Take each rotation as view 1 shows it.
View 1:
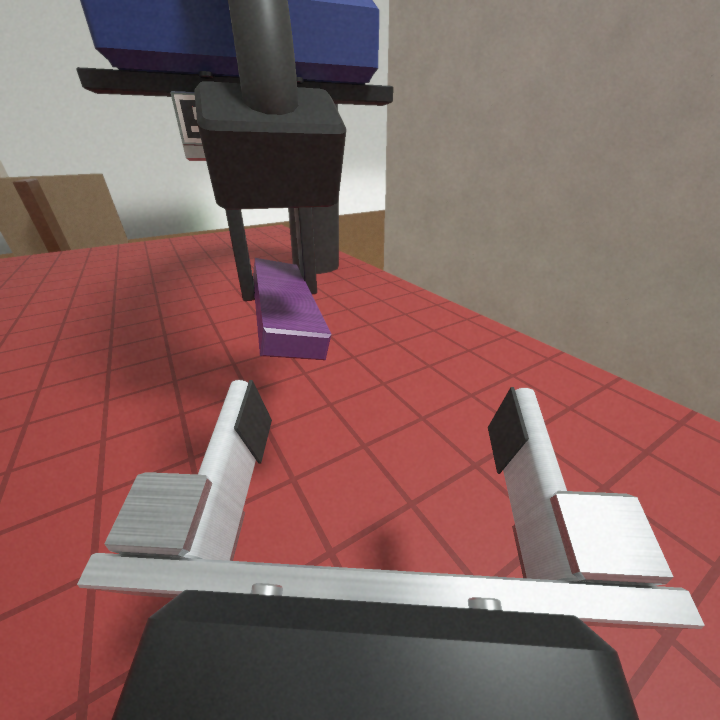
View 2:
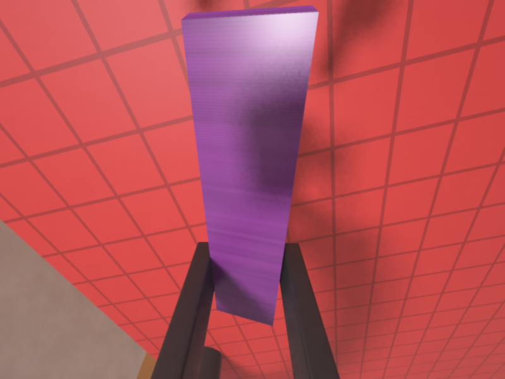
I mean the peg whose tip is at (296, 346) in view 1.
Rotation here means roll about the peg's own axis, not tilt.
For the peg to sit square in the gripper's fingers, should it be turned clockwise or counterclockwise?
Counterclockwise
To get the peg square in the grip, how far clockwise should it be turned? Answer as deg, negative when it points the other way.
-14
